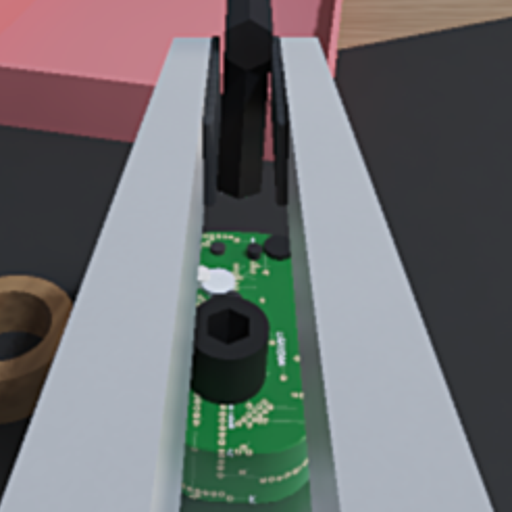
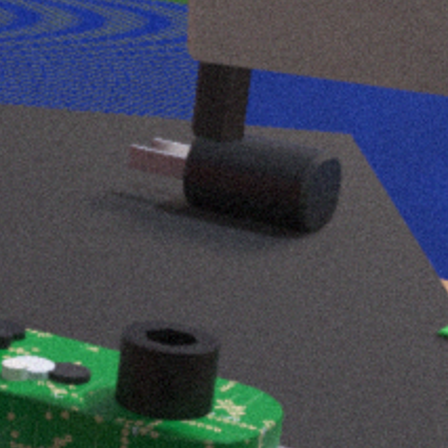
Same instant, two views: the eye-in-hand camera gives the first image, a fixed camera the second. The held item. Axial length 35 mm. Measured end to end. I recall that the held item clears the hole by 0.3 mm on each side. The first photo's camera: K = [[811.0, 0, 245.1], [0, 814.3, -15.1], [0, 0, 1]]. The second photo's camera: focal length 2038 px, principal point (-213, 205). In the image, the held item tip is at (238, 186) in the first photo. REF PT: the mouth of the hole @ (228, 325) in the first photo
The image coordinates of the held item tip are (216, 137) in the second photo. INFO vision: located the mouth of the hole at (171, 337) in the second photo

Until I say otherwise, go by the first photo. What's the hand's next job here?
Move the held item 4 mm farther from the camera. Then slide it straight in.
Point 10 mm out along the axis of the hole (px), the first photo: (230, 286)
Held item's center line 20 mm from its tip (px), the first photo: (244, 89)
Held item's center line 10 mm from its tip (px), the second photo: (223, 78)
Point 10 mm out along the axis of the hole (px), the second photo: (177, 282)
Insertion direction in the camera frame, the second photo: [-0.06, 0.96, 0.27]
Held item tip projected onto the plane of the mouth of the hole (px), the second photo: (191, 342)
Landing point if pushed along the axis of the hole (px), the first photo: (229, 340)
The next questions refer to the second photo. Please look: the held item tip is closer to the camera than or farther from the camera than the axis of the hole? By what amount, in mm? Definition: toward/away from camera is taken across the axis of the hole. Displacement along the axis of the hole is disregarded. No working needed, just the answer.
1 mm closer
